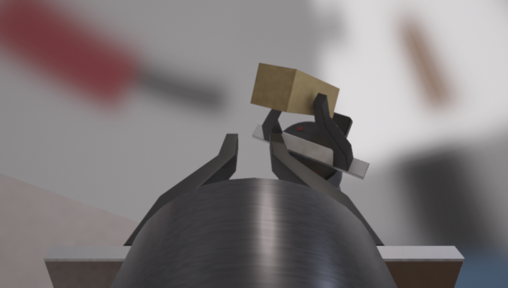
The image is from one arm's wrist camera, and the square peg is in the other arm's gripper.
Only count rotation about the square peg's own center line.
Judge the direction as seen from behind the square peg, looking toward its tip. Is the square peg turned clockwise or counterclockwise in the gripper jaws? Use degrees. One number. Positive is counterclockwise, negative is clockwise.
-4
